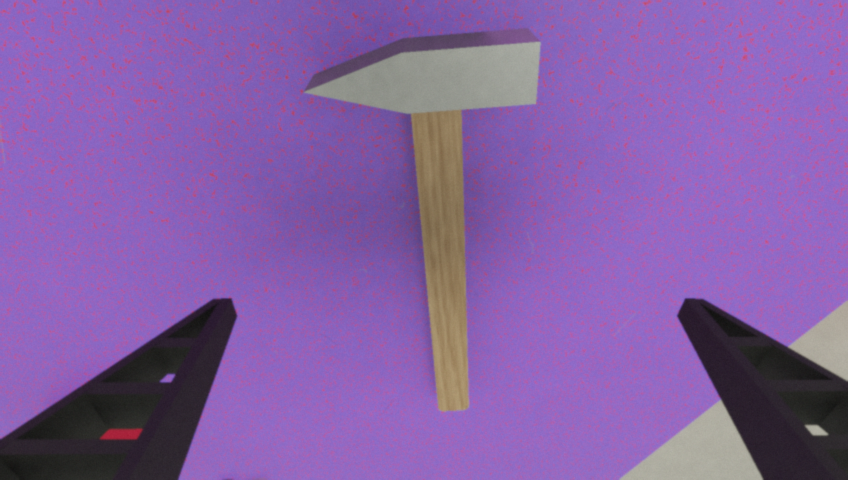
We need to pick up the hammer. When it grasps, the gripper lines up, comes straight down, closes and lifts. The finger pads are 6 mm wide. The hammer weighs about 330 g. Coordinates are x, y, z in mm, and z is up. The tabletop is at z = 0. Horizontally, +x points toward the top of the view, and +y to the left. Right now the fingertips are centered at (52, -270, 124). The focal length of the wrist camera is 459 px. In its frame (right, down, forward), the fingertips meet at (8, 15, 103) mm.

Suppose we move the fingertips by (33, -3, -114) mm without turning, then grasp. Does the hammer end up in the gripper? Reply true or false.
false

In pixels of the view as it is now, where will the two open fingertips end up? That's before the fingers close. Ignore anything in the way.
(317, 31) and (579, 34)

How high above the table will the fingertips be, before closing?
10 mm
